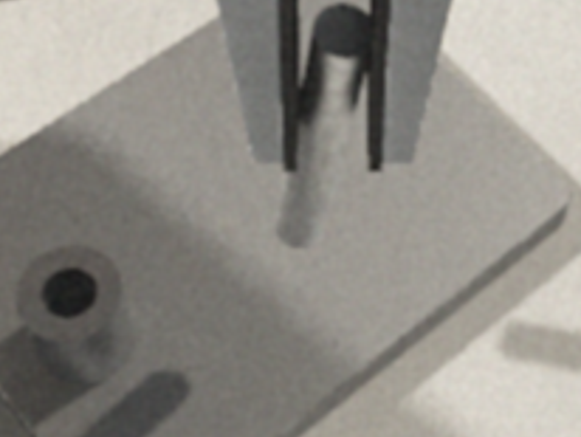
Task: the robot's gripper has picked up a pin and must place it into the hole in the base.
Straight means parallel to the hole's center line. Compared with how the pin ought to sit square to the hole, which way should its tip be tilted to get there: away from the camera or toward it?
Toward it
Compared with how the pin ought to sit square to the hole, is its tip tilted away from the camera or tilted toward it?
Away from the camera
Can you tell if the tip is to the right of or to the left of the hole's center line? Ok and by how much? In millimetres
Right, 26.8 mm
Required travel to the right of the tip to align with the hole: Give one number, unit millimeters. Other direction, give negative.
-26.8
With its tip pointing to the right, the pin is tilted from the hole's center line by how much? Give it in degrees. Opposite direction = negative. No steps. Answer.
-4.8
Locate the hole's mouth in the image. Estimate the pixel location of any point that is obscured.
(69, 292)
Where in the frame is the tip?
(299, 226)
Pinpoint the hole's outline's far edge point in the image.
(65, 268)
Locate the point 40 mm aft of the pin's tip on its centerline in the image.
(337, 61)
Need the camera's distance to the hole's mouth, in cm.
17.4 cm
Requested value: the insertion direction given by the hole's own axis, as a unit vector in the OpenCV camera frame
[-0.10, 0.49, 0.87]
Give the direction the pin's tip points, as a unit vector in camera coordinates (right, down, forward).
[-0.21, 0.42, 0.89]
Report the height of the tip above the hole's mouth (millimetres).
6.0 mm
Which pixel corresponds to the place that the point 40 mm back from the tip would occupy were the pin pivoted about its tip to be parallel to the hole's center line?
(291, 28)
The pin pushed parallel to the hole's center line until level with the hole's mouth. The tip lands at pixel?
(300, 248)
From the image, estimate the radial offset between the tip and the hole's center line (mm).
26.9 mm
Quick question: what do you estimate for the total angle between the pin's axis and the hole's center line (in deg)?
7.7°
